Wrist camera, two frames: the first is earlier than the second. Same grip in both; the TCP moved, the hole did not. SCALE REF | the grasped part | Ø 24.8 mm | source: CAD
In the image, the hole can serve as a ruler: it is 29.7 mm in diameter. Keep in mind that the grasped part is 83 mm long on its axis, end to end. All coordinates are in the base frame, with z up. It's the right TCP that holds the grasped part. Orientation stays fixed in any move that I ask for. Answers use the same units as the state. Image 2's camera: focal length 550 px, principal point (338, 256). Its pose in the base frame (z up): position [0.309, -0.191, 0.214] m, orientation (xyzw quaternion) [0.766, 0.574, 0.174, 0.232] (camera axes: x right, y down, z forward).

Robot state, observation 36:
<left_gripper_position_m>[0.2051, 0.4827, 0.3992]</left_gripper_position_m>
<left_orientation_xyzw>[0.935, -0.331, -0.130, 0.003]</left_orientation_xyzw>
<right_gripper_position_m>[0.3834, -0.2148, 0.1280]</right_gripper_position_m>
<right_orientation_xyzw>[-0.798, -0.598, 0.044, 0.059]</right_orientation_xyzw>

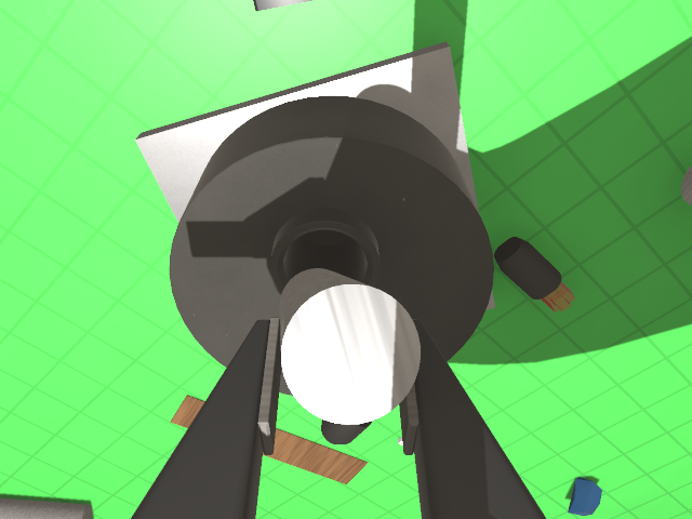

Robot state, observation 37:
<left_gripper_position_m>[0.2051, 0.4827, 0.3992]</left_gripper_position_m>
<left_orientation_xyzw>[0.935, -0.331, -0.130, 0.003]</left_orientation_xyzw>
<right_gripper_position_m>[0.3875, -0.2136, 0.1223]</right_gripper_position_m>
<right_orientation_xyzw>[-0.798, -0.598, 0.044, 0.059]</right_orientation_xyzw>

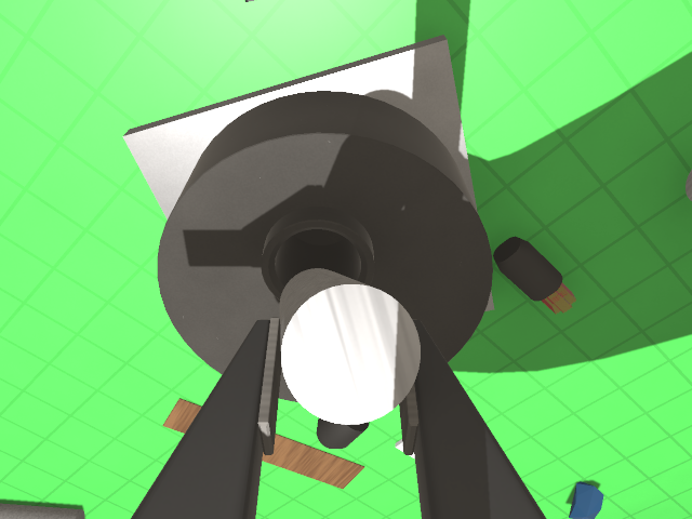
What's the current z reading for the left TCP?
0.3992 m
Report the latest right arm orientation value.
[-0.798, -0.598, 0.044, 0.059]
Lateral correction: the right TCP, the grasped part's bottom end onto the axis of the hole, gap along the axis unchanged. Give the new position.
[0.3825, -0.2123, 0.1223]
